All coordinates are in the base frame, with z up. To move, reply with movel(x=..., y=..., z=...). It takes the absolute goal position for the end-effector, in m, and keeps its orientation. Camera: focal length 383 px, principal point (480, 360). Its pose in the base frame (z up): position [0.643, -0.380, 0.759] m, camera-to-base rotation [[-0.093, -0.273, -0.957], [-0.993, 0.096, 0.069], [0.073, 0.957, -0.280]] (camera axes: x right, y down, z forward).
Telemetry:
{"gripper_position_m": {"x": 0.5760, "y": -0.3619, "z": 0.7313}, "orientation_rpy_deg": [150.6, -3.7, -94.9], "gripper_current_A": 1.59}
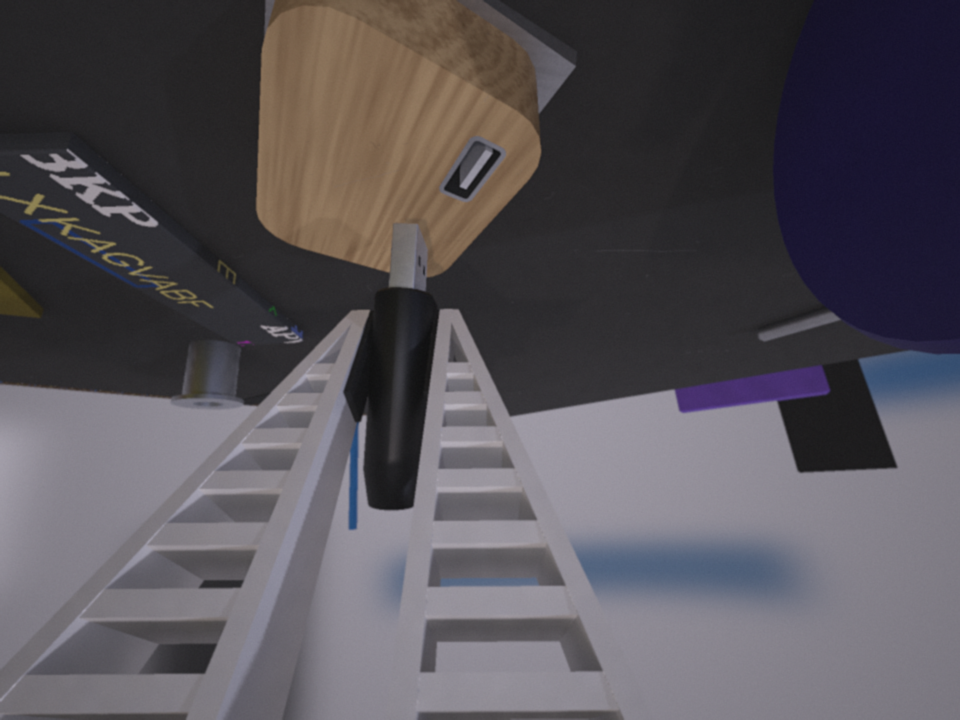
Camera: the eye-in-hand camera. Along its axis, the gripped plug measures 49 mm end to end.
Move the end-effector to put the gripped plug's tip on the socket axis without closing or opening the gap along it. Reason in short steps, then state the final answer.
Now at {"x": 0.5760, "y": -0.3619, "z": 0.7313}
Move by {"x": 0.0065, "y": -0.0120, "z": 0.0005}
x: 0.5760 + 0.0065 = 0.5825
y: -0.3619 - 0.0120 = -0.3739
z: 0.7313 + 0.0005 = 0.7318
Answer: movel(x=0.5825, y=-0.3739, z=0.7318)
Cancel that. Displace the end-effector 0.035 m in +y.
movel(x=0.5760, y=-0.3269, z=0.7313)
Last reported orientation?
[150.6, -3.7, -94.9]
